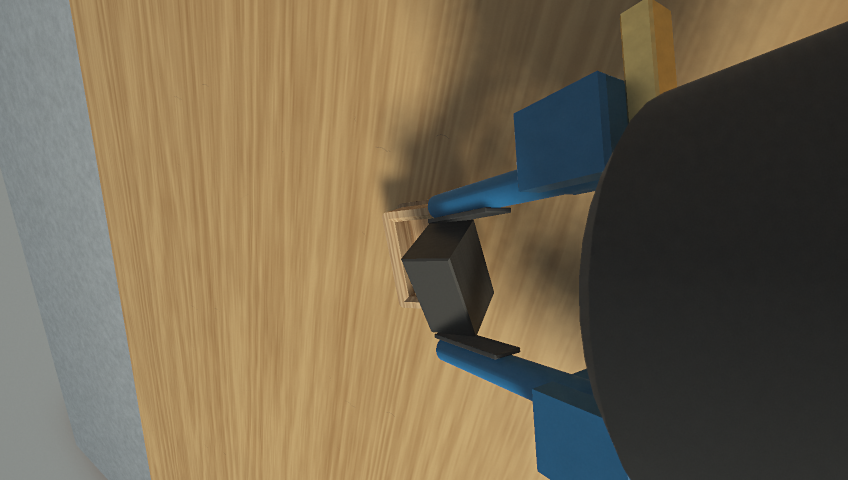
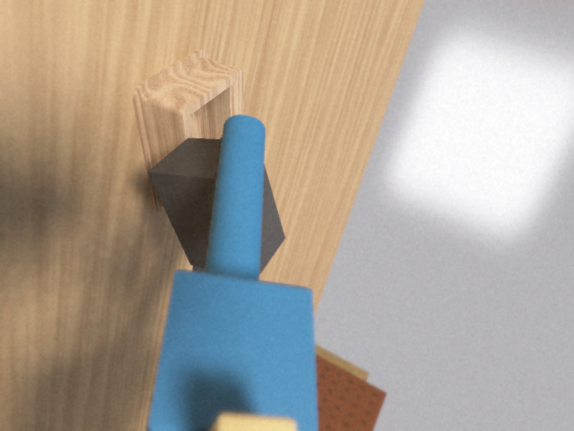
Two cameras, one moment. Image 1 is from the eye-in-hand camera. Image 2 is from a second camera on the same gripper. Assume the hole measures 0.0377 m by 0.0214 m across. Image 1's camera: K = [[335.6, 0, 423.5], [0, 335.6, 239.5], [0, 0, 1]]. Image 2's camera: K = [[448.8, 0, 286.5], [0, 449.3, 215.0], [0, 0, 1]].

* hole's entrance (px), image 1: [419, 260]
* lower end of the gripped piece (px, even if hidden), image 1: [463, 257]
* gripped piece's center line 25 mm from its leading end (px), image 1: [440, 297]
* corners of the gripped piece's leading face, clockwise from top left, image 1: [432, 223], [473, 220], [492, 290], [454, 288]
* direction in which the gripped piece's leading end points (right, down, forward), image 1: [0.42, -0.54, 0.73]
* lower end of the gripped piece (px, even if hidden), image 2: [187, 203]
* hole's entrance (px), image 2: [218, 150]
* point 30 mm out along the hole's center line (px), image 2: [294, 182]
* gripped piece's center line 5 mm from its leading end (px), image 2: [200, 204]
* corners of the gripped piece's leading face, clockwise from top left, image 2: [147, 172], [185, 140], [219, 227], [189, 262]
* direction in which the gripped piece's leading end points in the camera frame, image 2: [-0.87, -0.12, 0.48]
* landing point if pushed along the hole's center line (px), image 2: [172, 195]
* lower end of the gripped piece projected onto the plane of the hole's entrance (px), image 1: [468, 253]

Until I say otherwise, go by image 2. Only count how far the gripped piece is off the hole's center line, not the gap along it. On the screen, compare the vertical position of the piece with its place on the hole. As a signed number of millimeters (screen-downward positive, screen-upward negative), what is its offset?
+20 mm

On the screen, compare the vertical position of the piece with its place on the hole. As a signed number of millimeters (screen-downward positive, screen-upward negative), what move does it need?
-20 mm

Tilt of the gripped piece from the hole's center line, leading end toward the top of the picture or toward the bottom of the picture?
down

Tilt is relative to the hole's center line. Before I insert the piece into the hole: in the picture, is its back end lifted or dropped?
Lifted

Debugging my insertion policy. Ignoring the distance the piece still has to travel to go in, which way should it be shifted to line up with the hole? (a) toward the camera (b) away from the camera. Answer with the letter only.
b

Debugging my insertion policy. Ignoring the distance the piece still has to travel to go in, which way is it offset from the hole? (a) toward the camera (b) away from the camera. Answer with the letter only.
a

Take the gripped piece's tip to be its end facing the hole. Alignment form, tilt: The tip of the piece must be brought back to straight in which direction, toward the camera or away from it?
The tip must be brought back 12° toward the camera.

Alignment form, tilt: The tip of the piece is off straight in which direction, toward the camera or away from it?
The tip is off straight by 12° away from the camera.
